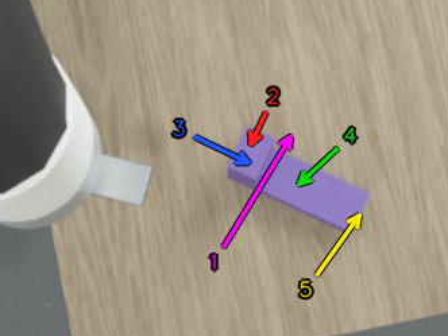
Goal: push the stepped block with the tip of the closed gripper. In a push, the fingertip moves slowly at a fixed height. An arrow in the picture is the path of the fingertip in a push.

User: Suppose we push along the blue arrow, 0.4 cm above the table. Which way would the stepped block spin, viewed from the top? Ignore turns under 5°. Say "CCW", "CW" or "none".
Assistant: none
